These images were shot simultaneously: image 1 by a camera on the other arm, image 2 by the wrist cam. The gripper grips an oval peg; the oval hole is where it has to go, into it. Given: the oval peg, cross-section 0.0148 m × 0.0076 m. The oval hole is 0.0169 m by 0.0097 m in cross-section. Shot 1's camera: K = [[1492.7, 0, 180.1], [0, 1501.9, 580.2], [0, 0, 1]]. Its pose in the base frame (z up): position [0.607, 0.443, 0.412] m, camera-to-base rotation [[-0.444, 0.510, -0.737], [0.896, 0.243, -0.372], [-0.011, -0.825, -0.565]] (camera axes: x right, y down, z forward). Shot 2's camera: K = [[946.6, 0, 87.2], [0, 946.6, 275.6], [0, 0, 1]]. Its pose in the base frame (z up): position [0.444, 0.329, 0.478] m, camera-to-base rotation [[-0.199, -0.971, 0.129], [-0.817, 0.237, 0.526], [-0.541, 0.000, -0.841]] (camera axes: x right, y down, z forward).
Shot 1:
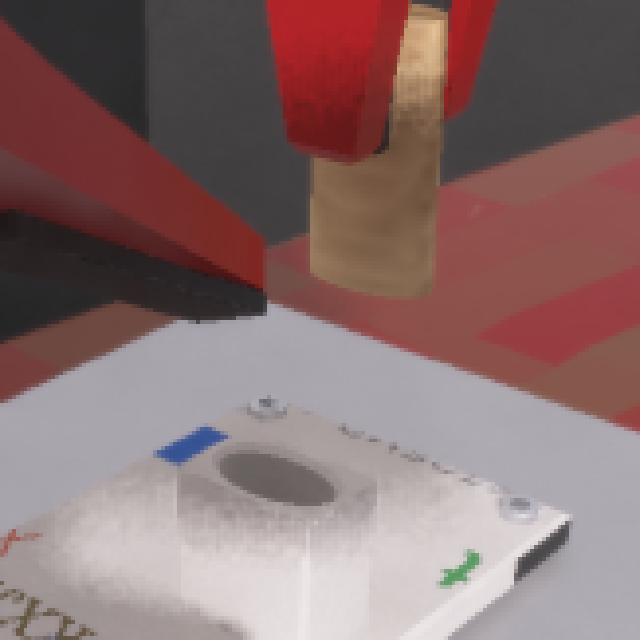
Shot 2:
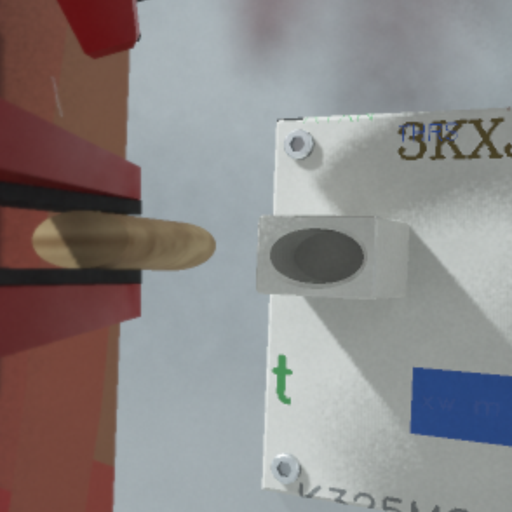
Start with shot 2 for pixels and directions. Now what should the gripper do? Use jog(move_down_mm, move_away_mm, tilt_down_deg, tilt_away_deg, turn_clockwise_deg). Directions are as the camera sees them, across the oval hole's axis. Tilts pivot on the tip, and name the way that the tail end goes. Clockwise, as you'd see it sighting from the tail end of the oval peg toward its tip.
jog(0.3, -12.6, 0, 2, 2)
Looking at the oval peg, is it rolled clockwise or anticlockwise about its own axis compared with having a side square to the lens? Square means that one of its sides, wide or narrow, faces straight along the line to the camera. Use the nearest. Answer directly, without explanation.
anticlockwise
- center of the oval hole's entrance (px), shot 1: (276, 473)
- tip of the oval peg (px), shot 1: (370, 278)
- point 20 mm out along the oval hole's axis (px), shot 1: (280, 322)
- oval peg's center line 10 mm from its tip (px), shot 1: (373, 186)
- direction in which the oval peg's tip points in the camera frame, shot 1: [0.04, 0.83, 0.55]
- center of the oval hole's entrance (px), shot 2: (313, 255)
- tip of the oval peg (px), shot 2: (171, 246)
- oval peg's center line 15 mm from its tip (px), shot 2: (125, 242)
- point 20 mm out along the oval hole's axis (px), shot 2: (270, 253)
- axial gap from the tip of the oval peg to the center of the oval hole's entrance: 0.029 m
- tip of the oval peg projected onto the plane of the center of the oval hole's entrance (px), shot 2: (246, 250)
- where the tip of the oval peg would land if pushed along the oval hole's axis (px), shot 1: (355, 510)
